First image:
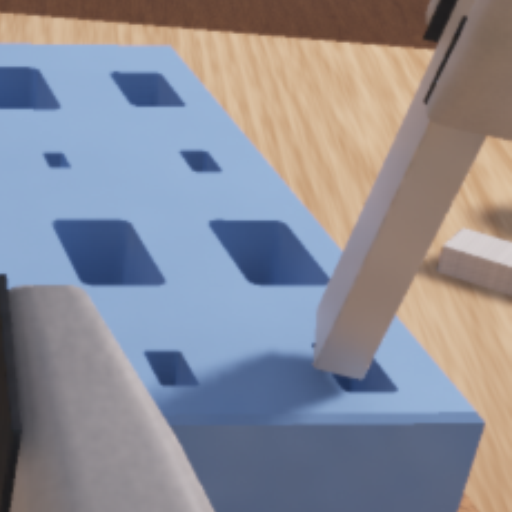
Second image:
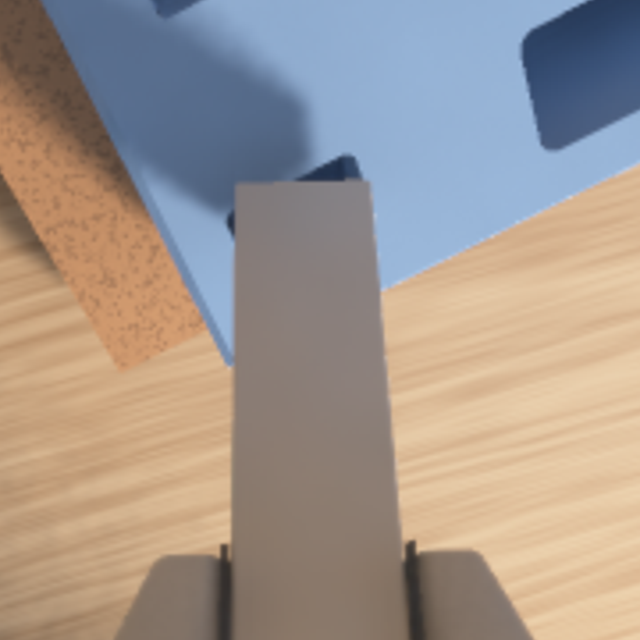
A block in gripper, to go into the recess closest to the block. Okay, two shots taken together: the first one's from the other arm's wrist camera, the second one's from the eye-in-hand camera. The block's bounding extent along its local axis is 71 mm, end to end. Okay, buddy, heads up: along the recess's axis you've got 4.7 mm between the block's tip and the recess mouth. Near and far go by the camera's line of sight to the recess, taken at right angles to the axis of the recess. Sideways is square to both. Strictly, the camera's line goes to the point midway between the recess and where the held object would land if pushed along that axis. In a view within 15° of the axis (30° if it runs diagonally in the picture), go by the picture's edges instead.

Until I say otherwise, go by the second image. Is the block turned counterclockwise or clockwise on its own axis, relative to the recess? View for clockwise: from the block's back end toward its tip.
Clockwise
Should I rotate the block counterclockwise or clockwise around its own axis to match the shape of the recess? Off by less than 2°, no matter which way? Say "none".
Counterclockwise
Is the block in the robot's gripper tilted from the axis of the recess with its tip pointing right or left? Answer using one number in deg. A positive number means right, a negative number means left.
+17
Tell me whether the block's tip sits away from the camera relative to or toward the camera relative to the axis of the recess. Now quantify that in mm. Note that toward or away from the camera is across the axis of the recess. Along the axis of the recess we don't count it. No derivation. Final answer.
Toward, 3.6 mm
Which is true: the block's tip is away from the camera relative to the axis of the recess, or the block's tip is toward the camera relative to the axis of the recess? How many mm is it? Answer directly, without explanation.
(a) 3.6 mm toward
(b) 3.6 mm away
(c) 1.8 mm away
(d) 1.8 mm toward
a
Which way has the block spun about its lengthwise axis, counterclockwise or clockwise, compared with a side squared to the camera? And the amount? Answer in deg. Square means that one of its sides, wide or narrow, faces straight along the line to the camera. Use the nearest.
Clockwise, 2°
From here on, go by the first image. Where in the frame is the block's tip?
[339, 343]
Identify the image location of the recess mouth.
[353, 366]
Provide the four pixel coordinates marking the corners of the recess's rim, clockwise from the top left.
[308, 342], [362, 342], [401, 392], [344, 392]
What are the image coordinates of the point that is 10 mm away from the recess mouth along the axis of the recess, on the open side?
[366, 317]
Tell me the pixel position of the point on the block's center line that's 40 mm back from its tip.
[425, 165]
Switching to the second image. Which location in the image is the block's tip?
[302, 211]
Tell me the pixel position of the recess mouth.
[300, 216]
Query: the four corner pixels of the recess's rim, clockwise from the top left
[222, 216], [352, 149], [375, 216], [251, 279]
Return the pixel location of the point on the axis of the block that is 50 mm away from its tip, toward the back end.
[314, 531]
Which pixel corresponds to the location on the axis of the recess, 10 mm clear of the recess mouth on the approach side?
[324, 258]
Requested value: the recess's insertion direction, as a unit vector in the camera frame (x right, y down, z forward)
[-0.26, -0.71, 0.66]
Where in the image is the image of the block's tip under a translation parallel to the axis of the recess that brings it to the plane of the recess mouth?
[291, 191]
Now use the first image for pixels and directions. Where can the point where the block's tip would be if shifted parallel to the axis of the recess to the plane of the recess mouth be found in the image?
[333, 366]
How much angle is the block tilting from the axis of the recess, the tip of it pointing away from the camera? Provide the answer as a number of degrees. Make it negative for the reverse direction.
+14
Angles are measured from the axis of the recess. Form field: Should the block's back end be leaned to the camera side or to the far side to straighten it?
The back end should be leaned 14° to the far side.
